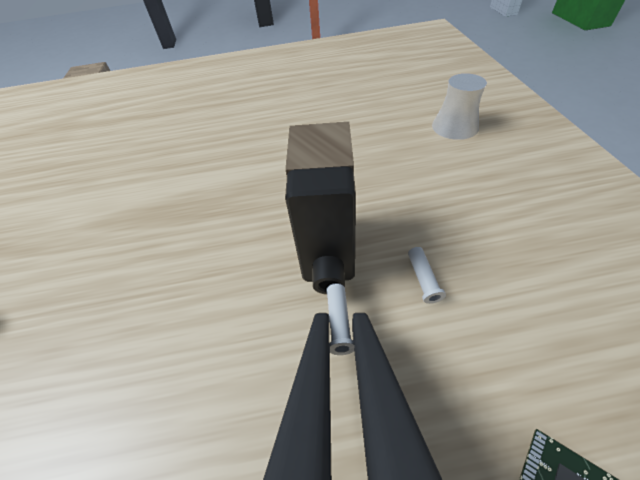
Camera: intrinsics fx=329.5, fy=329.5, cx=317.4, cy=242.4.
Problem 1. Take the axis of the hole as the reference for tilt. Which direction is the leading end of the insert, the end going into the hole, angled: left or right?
left
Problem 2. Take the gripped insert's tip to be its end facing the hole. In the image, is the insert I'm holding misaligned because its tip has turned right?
No
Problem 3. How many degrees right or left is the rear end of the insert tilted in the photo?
2.9° right.
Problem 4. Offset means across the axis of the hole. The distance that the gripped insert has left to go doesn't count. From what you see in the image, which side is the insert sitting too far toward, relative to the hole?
The right
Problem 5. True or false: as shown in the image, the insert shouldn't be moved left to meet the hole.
False
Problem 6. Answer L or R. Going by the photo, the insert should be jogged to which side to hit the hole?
L
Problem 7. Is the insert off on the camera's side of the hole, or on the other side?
the camera's side
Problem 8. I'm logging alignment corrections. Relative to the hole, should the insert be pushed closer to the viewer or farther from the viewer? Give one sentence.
It should be pushed farther from the viewer.
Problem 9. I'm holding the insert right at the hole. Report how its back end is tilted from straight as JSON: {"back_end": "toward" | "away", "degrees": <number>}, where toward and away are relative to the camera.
{"back_end": "toward", "degrees": 5.2}
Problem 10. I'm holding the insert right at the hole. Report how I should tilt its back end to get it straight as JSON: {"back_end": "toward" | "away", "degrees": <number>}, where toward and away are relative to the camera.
{"back_end": "away", "degrees": 5.2}
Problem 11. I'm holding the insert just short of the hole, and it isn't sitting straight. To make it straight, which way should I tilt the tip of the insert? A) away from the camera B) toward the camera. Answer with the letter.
B
